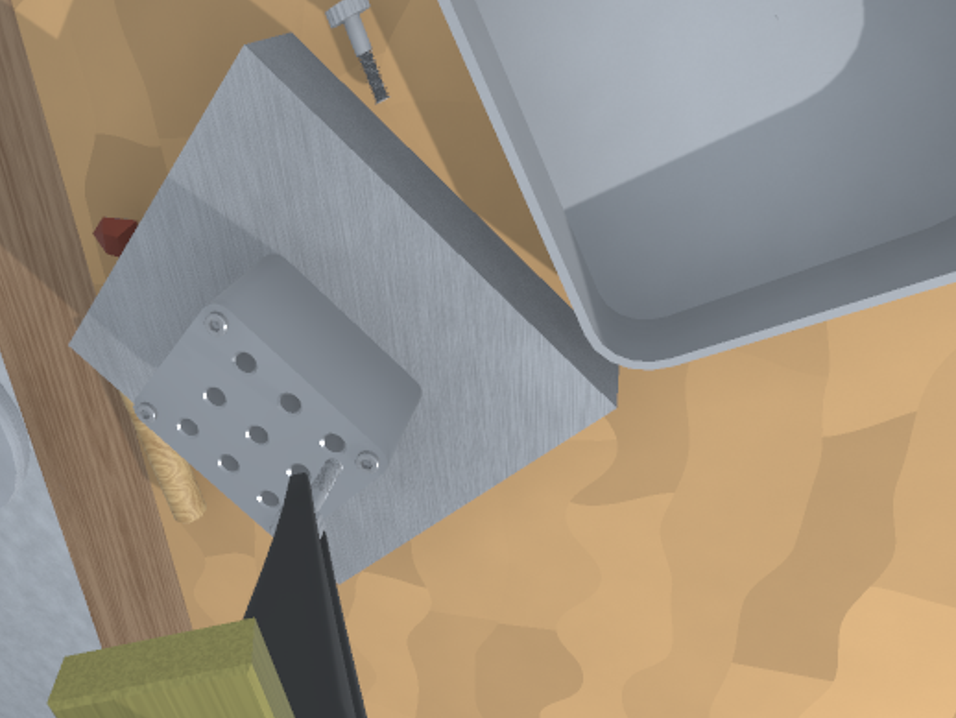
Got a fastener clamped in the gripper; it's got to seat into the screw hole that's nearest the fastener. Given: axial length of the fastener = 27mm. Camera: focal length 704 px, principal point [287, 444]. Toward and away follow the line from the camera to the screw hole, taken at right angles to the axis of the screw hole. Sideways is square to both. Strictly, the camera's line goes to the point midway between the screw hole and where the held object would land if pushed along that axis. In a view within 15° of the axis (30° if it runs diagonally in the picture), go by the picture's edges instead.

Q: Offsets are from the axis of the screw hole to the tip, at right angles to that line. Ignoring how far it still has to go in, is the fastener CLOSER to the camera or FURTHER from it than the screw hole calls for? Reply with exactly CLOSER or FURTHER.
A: CLOSER
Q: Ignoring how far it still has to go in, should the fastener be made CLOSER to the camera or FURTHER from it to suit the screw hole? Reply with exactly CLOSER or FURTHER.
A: FURTHER
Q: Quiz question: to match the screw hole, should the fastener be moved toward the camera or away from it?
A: Away from it
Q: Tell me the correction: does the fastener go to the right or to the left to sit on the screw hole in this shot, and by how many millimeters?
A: To the left, 3 millimeters
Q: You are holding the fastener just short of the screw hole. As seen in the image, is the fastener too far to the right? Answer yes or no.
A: Yes
